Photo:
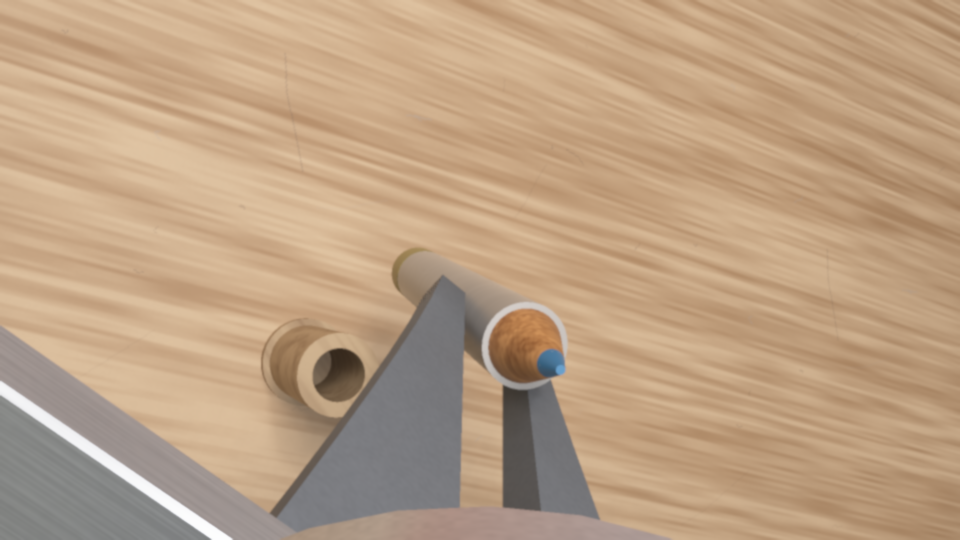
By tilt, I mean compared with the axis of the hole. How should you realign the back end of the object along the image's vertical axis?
Tilt it up
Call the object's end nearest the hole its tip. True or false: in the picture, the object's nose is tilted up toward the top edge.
True
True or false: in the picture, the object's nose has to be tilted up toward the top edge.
False
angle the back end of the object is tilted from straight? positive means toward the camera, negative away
+9°
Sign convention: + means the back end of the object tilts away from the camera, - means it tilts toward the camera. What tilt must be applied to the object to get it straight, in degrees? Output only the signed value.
+9
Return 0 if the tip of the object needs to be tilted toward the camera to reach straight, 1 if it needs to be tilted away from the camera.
0
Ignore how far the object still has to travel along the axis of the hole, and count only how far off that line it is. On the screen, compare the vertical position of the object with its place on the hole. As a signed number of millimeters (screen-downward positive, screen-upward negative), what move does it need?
+30.4 mm
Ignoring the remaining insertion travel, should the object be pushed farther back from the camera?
No.
